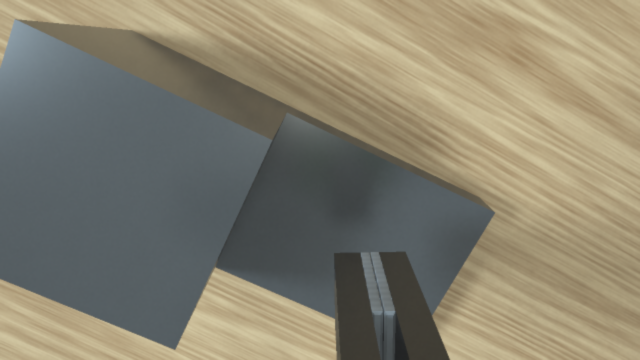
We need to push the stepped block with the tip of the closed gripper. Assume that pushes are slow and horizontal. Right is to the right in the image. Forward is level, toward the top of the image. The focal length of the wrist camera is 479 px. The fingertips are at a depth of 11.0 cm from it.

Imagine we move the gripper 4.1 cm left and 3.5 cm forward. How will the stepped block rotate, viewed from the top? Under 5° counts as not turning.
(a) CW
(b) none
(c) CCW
c
